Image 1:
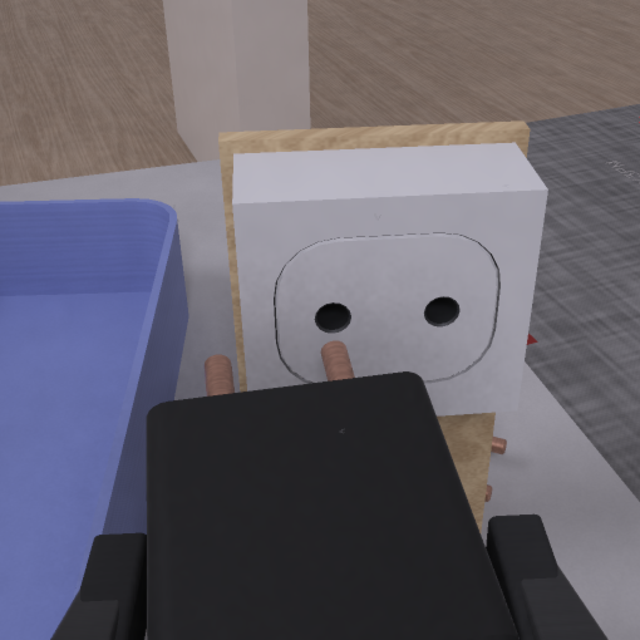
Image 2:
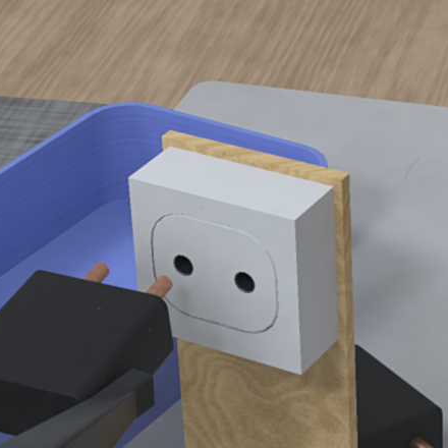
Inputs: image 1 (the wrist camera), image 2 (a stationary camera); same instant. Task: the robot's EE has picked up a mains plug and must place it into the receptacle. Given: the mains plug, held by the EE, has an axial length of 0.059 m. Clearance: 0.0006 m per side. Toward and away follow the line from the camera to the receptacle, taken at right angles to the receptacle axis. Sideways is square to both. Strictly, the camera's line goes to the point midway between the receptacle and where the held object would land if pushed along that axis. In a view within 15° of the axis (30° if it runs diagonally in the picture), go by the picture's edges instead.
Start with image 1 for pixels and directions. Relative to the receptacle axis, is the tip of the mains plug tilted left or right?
Left
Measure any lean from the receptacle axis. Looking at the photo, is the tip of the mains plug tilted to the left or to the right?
To the left.
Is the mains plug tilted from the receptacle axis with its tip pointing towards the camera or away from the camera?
Towards
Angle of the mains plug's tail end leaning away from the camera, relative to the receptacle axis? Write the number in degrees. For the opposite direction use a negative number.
6.0
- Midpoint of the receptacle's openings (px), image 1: (387,315)
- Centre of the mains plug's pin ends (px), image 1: (276,355)
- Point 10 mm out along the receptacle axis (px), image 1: (396,348)
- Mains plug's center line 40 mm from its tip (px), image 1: (314,563)
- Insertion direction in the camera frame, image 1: [-0.11, -0.53, 0.84]
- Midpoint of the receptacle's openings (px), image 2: (213,273)
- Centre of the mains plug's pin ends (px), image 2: (134,274)
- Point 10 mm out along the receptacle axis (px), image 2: (193,291)
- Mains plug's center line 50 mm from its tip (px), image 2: (36,387)
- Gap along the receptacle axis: 8.2 mm
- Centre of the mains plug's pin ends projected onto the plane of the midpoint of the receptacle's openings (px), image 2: (151,260)
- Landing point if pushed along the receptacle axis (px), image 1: (274,327)
